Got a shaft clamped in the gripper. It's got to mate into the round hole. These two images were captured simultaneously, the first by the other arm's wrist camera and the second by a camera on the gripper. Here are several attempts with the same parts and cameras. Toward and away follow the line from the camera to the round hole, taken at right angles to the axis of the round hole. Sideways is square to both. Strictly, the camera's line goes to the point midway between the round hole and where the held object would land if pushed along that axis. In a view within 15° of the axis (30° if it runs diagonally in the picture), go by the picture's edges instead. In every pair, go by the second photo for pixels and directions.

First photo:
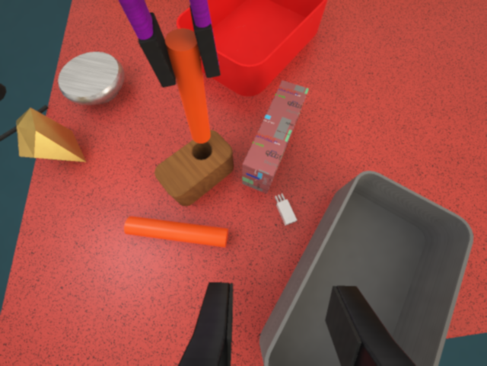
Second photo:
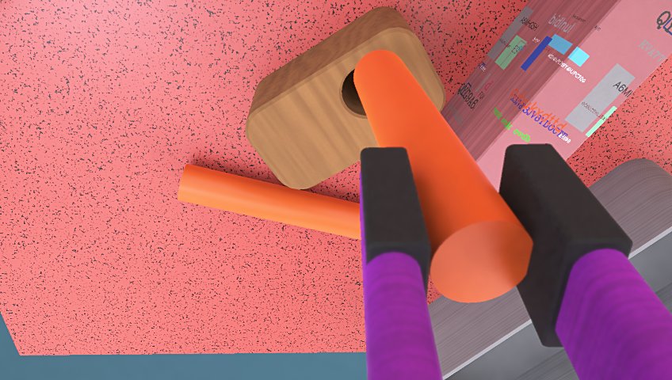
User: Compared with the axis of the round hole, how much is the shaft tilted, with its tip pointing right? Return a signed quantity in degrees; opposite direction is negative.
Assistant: -3.3

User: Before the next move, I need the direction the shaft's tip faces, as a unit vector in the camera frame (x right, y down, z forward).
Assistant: [-0.10, -0.52, 0.85]

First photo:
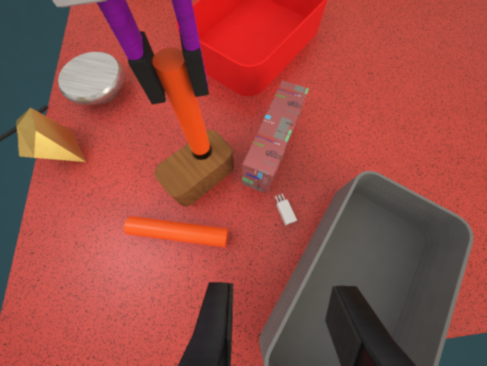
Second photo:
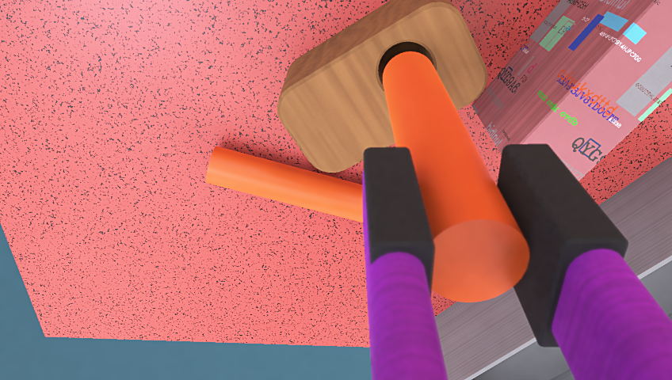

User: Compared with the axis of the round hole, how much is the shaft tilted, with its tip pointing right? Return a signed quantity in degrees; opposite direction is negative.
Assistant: 0.0

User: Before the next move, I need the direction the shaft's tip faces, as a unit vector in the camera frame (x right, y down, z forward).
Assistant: [0.01, -0.51, 0.86]

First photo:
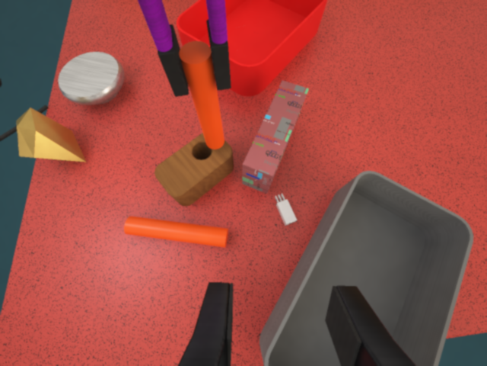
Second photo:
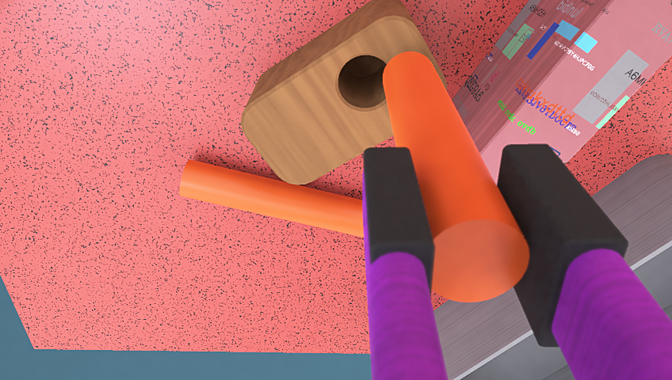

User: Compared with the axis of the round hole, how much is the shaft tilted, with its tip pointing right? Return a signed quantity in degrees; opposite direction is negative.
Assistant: 0.0

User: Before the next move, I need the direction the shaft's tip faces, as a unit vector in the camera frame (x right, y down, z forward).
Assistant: [0.01, -0.51, 0.86]

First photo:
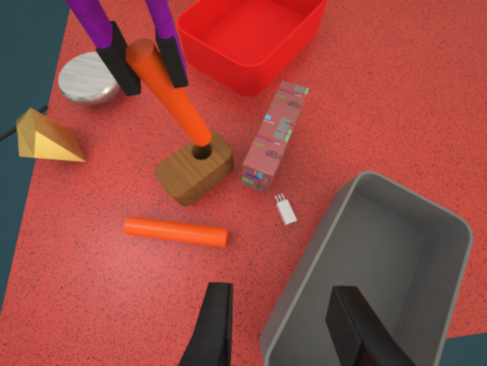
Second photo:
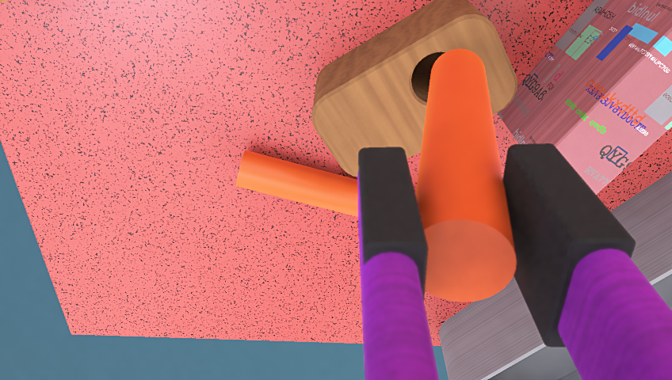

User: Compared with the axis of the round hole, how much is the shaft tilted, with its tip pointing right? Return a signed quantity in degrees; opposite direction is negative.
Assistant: 9.2

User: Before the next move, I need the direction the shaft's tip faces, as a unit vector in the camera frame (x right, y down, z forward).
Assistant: [0.20, -0.52, 0.83]

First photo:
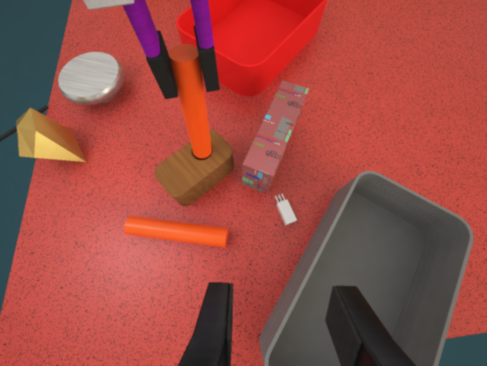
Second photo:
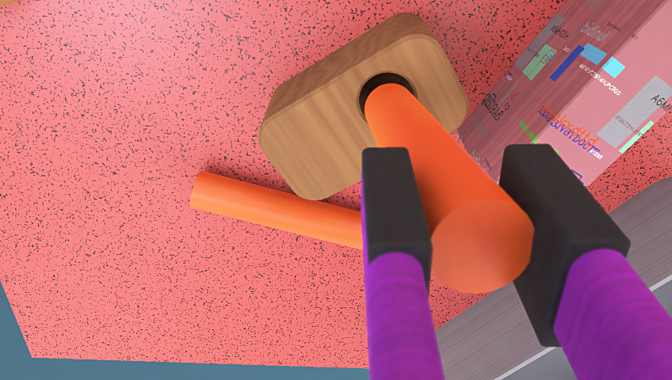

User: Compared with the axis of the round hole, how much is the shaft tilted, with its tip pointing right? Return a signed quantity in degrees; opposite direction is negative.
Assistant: -5.7

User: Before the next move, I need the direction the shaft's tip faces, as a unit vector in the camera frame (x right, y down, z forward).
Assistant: [-0.05, -0.39, 0.92]
